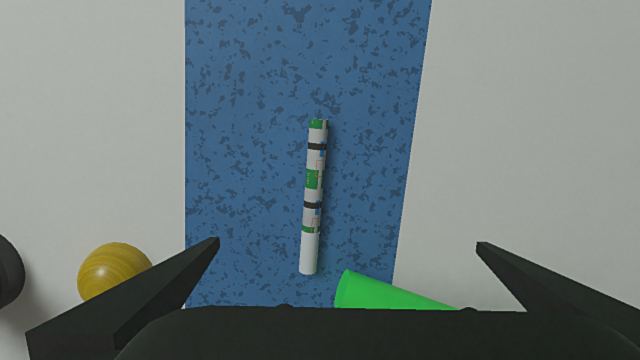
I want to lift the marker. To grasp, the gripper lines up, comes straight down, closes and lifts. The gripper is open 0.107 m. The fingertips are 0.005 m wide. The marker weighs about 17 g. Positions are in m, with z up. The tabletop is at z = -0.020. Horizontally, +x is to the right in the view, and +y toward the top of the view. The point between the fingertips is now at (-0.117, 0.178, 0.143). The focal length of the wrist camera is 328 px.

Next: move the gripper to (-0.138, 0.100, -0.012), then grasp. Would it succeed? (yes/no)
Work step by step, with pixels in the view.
Open fingertips: (254, 255) and (369, 257)
Their height above the table: 0.008 m
Way in: clear.
The fingers overlap it by 0.008 m from their tips.
Width at the pads: 0.015 m
Once gripped, the pads press on it head-on.
Weight: about 17 g
Center of mass: (313, 198), 0.056 m horizontally from the middle of where it's gripped
The pads can hold that.
Answer: yes
